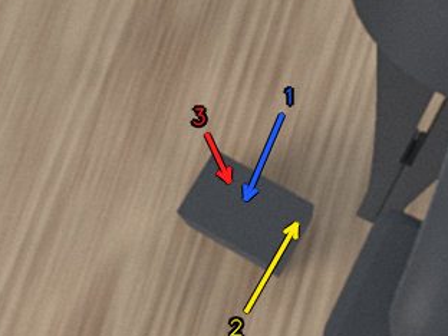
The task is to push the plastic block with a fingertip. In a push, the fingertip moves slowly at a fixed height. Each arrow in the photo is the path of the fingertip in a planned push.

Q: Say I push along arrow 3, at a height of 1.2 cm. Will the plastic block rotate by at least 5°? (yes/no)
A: no
